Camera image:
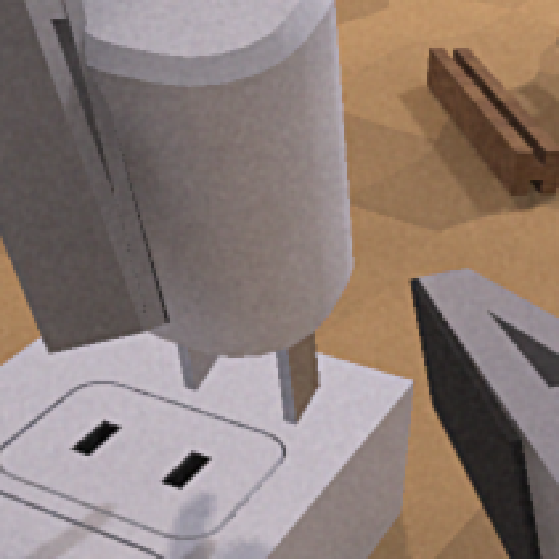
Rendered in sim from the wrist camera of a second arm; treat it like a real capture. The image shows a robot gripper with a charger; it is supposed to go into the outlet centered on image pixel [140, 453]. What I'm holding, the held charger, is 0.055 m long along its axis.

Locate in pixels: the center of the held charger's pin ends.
[252, 388]
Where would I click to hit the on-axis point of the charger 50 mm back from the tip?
[198, 30]
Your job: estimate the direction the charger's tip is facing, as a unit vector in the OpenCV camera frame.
[0.15, 0.74, 0.65]
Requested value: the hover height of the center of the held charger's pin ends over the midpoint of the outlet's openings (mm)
11.0 mm
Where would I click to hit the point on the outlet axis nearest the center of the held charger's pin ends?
[141, 374]
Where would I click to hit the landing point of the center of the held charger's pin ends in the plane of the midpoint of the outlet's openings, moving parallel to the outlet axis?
[248, 468]
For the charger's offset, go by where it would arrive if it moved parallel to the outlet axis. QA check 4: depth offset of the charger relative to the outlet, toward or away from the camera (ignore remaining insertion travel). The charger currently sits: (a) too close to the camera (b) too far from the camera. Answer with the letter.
a
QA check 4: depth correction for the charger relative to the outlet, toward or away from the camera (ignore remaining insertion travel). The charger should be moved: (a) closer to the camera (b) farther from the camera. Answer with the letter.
b
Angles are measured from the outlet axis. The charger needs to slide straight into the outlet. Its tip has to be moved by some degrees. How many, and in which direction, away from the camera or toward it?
18 degrees, toward the camera.
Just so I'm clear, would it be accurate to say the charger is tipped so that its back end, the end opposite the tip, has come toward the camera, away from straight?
Yes
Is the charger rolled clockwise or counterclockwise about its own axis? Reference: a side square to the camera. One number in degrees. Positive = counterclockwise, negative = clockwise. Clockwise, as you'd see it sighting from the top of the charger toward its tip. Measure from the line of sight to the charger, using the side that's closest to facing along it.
-33
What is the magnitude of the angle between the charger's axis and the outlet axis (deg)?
20°
